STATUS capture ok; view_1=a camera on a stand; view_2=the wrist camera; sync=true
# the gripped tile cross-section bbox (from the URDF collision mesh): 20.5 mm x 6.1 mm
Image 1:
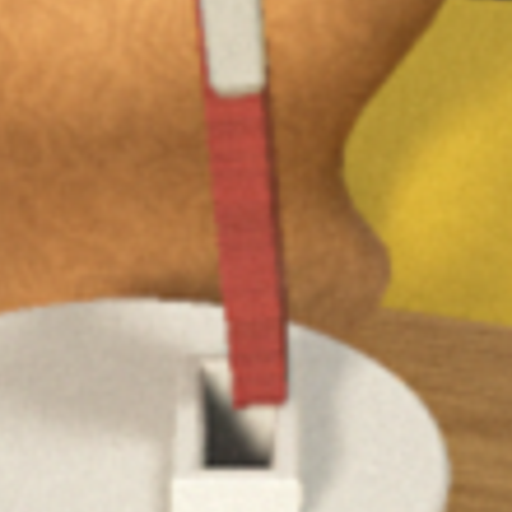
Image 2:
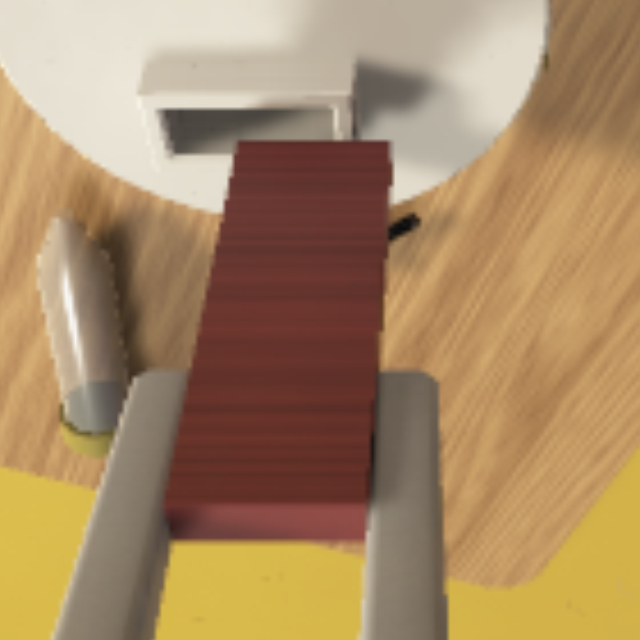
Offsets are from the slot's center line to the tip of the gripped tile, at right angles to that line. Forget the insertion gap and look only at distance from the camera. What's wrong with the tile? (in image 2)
Too far from the camera.

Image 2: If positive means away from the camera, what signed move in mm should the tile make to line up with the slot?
-0.8 mm

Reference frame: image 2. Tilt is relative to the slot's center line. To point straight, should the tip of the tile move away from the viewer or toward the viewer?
toward
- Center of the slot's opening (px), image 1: (238, 414)
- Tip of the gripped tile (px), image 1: (262, 362)
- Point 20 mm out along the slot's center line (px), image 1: (240, 258)
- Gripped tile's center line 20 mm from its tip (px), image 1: (248, 209)
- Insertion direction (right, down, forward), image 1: [-0.05, 0.91, 0.42]
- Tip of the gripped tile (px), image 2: (315, 157)
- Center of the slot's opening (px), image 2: (251, 134)
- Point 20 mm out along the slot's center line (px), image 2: (236, 239)
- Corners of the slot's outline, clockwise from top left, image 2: (162, 112), (332, 110), (337, 156), (172, 158)
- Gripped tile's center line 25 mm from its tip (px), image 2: (299, 278)
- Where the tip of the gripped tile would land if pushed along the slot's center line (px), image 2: (316, 148)
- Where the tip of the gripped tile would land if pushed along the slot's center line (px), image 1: (262, 376)
